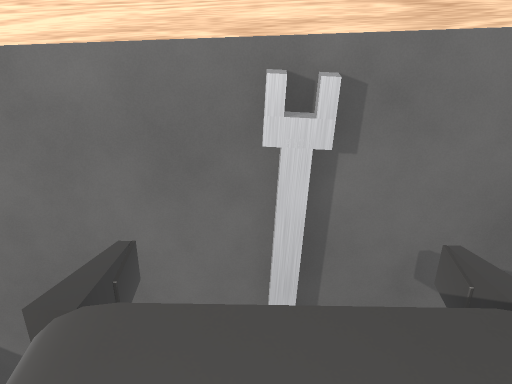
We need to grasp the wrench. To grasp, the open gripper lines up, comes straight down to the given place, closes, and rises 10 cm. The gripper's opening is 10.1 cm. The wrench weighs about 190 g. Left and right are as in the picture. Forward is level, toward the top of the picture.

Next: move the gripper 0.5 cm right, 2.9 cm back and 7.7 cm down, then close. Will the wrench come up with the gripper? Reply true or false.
true

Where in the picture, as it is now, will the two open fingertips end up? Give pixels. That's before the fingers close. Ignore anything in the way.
(190, 220) and (387, 223)

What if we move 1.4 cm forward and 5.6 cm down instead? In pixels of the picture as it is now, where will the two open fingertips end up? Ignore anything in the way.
(165, 159) and (399, 162)

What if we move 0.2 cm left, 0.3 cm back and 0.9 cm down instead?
(139, 251) and (421, 255)
